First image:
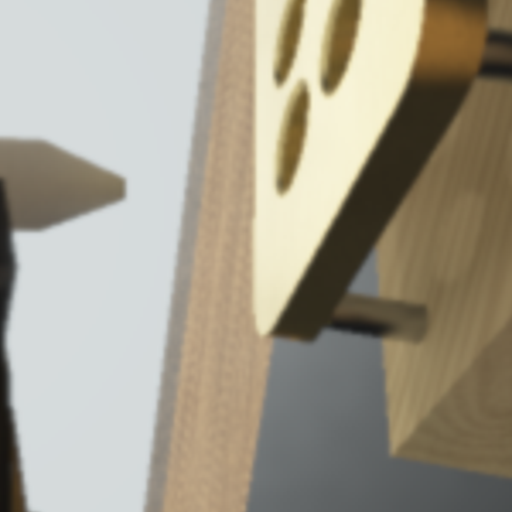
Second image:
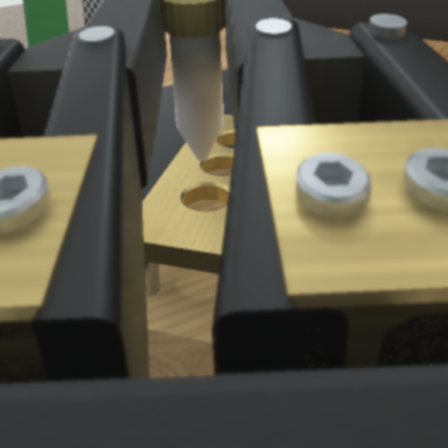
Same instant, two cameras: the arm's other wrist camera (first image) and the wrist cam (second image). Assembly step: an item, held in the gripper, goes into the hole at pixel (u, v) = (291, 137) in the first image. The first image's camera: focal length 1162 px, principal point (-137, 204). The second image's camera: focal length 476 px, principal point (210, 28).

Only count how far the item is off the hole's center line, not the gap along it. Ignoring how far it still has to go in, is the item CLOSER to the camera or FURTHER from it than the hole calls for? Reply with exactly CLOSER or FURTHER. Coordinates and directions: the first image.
CLOSER

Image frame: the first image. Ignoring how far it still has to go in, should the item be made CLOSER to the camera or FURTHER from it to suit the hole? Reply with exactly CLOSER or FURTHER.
FURTHER

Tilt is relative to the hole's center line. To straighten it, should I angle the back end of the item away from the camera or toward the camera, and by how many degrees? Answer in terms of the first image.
Away from the camera, 9 degrees

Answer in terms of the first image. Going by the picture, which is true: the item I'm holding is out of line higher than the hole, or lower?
lower

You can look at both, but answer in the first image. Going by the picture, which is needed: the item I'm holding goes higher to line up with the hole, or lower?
higher

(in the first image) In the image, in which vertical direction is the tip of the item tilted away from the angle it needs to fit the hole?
Up

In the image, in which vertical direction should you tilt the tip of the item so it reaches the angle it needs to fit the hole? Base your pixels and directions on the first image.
Down
